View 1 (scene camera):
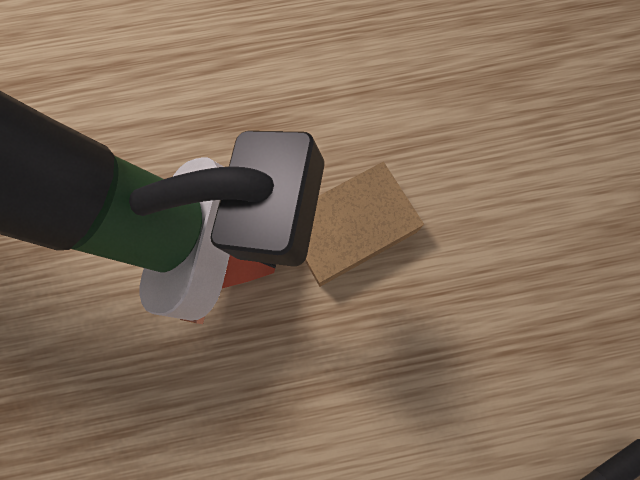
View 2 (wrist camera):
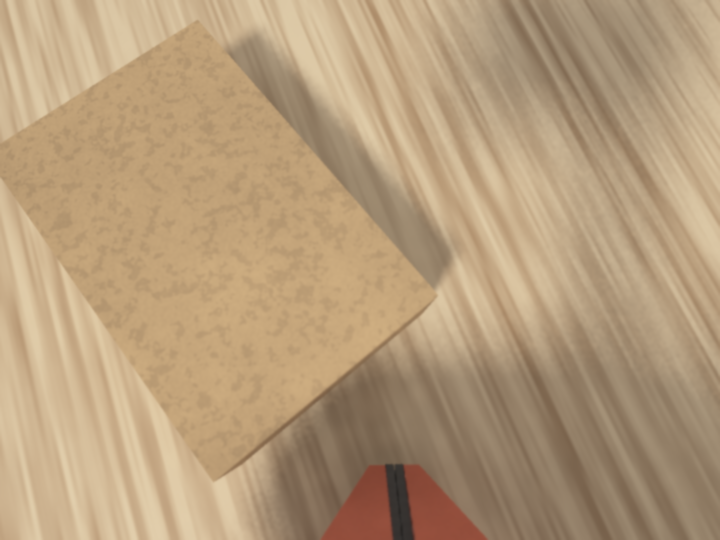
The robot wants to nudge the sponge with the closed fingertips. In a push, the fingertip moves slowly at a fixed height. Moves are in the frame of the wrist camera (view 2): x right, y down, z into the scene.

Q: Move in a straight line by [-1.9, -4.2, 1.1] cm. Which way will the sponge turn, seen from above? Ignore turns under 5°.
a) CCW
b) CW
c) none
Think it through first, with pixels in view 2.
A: The push goes from [392, 490] to [315, 307].
In view 2, it goes mostly up.
The center of mass is at [219, 240]. Projected to the push's height, it's at [226, 248].
The push's line passes right of the center of mass.
Pushing up, right of the center of mass, turns it counterclockwise.
Answer: a
